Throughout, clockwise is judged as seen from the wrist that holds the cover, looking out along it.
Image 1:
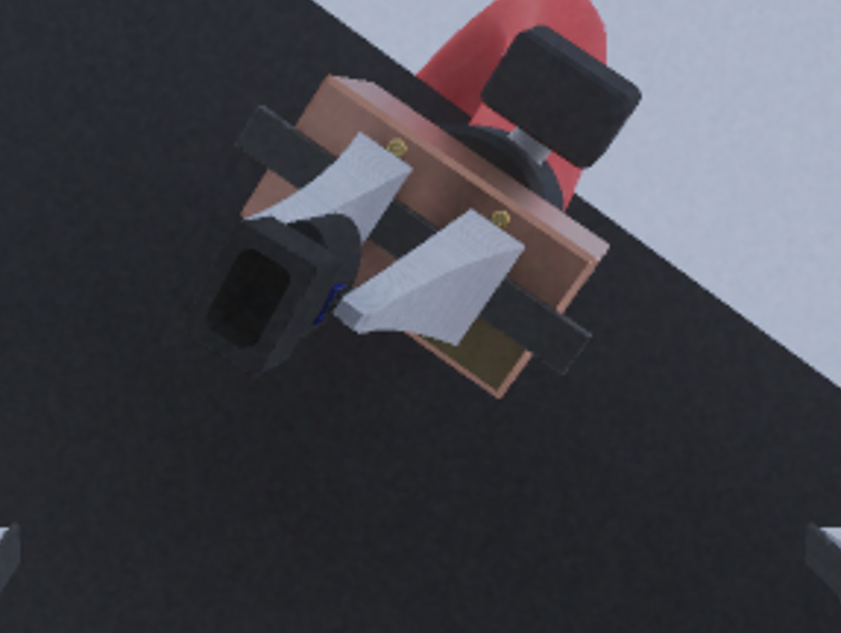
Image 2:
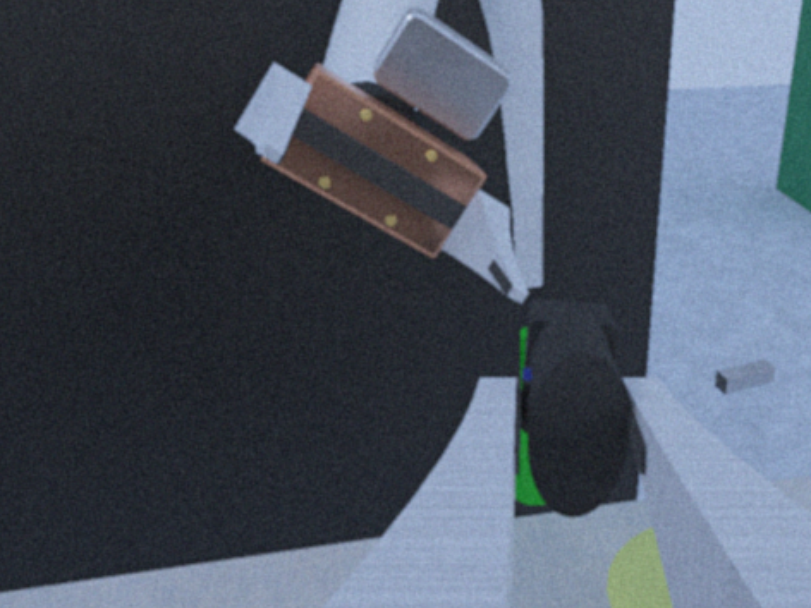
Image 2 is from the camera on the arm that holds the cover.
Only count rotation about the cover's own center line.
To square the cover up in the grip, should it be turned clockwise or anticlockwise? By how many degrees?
4° anticlockwise
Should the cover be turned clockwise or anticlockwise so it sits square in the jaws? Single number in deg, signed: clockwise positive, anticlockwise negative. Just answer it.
-4
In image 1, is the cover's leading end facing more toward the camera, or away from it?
Toward
